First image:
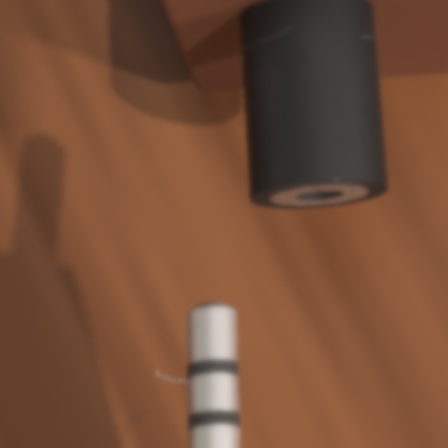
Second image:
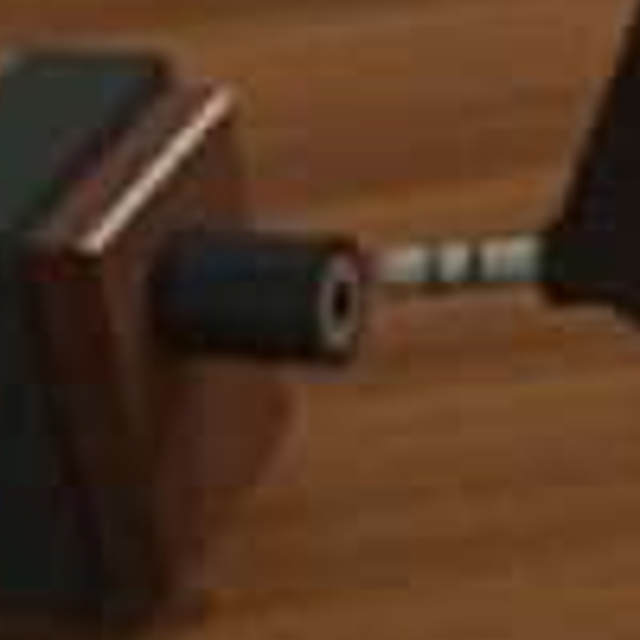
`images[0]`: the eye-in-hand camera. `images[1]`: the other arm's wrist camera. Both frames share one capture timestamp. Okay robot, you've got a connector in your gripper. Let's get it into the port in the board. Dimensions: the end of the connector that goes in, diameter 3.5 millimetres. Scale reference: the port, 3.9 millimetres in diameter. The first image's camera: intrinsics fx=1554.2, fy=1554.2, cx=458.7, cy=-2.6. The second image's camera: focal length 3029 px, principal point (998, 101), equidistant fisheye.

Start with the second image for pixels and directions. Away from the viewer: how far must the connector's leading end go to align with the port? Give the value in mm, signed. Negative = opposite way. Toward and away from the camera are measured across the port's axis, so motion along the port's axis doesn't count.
11

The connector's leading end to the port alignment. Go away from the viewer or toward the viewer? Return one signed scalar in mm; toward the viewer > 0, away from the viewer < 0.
-11

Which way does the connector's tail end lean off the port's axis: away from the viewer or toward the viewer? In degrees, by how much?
Toward, 5.5°

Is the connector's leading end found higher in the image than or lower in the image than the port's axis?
Higher

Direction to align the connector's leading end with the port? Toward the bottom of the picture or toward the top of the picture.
Down

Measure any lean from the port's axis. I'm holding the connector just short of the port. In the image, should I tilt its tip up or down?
Up
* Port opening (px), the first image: (319, 195)
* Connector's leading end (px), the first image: (211, 306)
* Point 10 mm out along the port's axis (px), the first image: (328, 324)
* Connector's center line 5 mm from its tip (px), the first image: (212, 376)
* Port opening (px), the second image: (340, 302)
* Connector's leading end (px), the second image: (388, 275)
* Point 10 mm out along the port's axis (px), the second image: (454, 310)
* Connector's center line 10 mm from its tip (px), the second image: (505, 266)
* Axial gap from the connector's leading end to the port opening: 9 mm
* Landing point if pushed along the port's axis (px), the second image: (283, 268)
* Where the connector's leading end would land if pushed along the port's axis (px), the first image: (205, 183)

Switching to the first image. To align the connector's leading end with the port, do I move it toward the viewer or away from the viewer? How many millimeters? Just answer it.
Away, 8 mm

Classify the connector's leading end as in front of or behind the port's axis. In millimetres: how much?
In front, 8 mm
